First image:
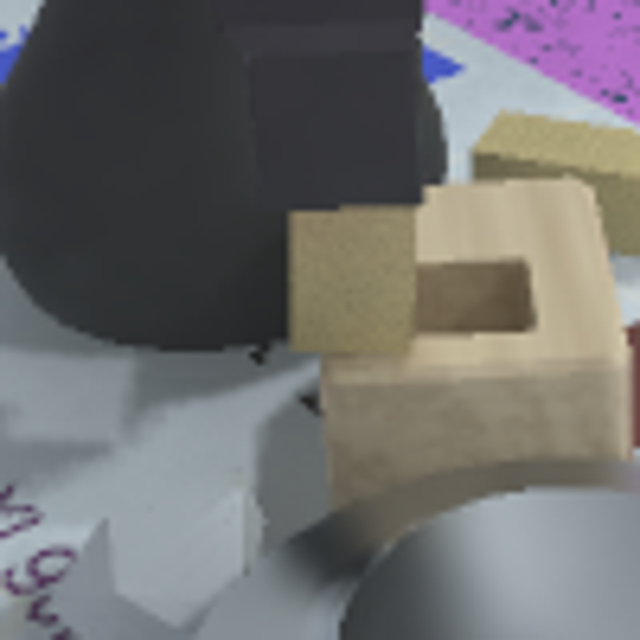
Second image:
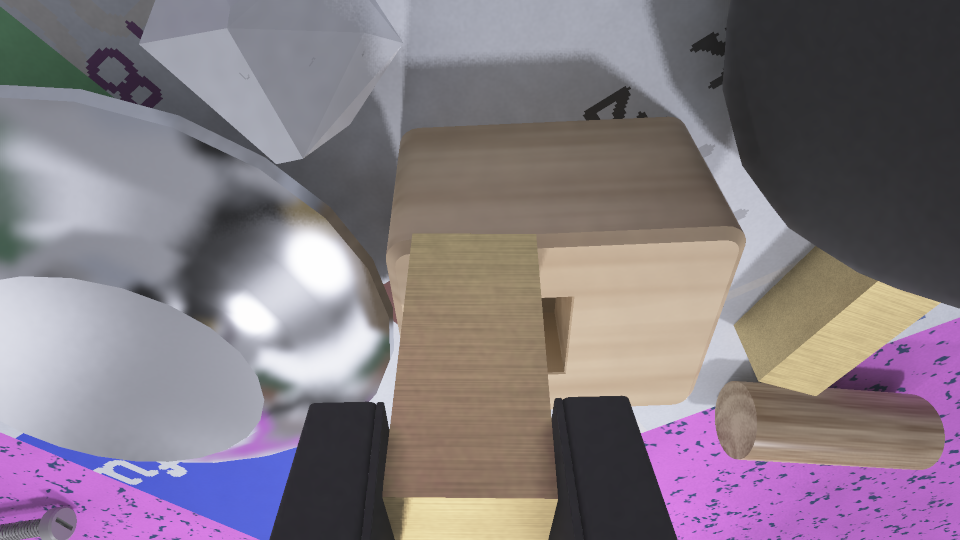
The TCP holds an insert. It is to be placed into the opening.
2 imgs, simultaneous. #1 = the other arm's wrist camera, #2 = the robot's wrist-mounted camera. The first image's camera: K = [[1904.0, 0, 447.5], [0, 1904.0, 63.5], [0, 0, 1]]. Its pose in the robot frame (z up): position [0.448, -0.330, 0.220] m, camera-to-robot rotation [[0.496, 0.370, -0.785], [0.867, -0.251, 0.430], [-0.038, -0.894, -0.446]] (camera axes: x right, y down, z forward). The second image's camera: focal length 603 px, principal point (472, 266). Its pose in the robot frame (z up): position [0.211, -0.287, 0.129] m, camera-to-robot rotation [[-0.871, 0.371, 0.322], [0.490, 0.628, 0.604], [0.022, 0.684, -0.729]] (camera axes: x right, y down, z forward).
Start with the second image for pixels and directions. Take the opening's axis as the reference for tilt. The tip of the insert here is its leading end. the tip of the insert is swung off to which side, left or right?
right

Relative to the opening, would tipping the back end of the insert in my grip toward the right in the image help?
Yes

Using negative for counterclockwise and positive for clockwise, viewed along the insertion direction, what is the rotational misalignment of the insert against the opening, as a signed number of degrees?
+1.7°

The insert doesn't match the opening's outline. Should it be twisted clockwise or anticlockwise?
anticlockwise

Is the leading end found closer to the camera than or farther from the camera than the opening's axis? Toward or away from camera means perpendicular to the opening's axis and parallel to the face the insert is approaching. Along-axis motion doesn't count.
Closer

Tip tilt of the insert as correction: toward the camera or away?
As correction, the tip should be tilted 4.1° away from the camera.
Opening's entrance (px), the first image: (466, 296)
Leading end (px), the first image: (354, 317)
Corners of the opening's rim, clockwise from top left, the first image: (399, 264), (525, 257), (536, 329), (402, 337)
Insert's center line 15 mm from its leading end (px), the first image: (355, 230)
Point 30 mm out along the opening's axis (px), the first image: (459, 116)
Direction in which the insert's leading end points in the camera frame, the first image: [-0.04, 0.88, 0.48]
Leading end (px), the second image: (474, 275)
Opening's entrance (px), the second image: (510, 340)
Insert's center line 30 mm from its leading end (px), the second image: (471, 474)
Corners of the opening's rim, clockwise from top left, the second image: (448, 302), (572, 297), (564, 373), (455, 377)
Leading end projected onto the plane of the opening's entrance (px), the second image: (474, 269)
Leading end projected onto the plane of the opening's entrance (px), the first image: (354, 323)

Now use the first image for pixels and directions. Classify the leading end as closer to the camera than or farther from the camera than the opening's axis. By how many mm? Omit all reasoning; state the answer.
Closer, 5.3 mm
